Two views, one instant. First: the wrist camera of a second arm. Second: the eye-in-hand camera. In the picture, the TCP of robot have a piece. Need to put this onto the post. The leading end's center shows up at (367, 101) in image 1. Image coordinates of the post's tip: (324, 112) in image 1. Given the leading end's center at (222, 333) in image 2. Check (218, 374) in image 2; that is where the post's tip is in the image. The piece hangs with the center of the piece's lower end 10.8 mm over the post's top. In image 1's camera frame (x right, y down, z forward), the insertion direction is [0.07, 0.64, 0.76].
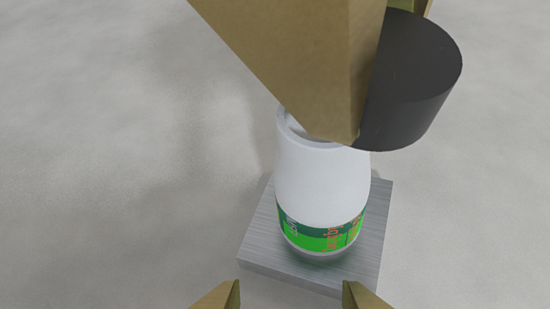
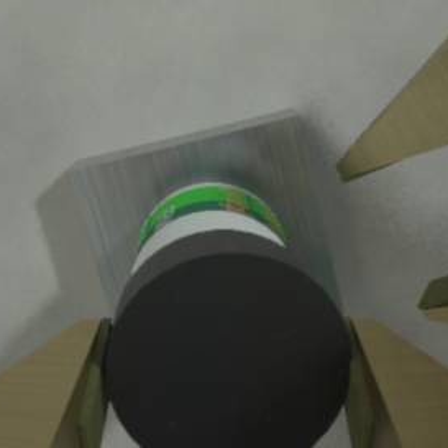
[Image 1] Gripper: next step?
Tilt the piece's tail end 6° to the left and 4° further from the camera, pivoting on its leading end. Shift the piece 12.6 mm to the left and 5.2 mm further from the camera. Then guide it straight on.
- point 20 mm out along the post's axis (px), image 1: (327, 61)
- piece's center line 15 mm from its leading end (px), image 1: (380, 60)
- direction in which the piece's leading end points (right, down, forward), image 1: [-0.01, 0.57, 0.82]
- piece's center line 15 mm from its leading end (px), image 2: (228, 363)
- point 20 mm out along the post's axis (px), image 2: (221, 429)
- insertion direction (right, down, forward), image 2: [0.01, -0.06, 1.00]
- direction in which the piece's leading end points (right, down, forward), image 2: [-0.03, 0.06, 1.00]
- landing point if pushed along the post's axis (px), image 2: (220, 308)
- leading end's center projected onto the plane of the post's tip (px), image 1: (362, 127)
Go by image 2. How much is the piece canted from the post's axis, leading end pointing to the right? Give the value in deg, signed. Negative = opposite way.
-2
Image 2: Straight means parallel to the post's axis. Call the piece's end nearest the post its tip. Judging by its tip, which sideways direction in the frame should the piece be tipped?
Right
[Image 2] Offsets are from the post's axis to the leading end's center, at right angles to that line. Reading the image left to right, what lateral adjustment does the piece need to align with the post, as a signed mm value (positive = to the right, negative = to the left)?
-1.1 mm
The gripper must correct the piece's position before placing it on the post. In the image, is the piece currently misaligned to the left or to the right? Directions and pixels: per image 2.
To the right
